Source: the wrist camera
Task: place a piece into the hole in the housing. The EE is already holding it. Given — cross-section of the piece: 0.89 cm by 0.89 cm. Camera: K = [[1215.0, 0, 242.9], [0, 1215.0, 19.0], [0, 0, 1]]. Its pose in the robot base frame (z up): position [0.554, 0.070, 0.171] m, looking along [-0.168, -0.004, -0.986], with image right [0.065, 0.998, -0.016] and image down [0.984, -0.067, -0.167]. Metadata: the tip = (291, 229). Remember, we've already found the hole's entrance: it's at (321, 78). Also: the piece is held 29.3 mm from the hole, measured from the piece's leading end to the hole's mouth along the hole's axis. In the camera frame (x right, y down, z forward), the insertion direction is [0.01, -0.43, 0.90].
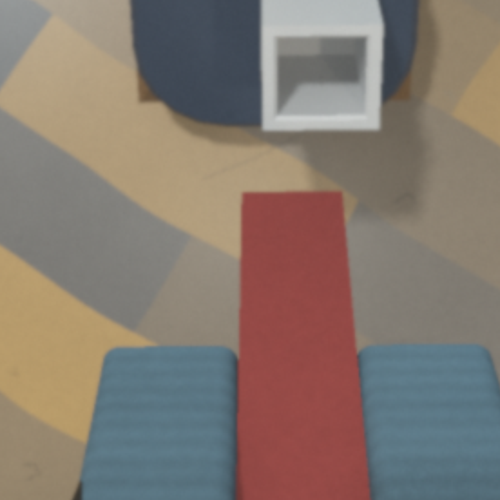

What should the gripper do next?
Swing the piece's back end 6° towards the camera, pivoting on its tip. Move the piece 4.1 mm right and 0.7 mm away from the camera. Then push it straight in.

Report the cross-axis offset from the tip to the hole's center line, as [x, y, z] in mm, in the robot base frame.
[0.6, 4.1, -0.3]

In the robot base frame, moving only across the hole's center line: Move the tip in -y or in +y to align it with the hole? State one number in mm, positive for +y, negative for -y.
4.1

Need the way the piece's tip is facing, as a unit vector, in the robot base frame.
[-0.66, 0.04, -0.75]

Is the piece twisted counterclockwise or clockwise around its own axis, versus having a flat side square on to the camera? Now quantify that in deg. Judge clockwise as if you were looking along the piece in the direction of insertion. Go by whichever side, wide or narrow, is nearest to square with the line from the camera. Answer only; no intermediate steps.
Clockwise, 2°

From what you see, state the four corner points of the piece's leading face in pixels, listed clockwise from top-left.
(241, 191), (342, 191), (339, 265), (243, 266)

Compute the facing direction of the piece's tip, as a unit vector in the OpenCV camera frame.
[0.01, -0.53, 0.85]

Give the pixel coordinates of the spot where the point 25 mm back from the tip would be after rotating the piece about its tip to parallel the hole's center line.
(301, 434)

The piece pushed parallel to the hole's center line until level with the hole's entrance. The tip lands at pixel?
(284, 75)
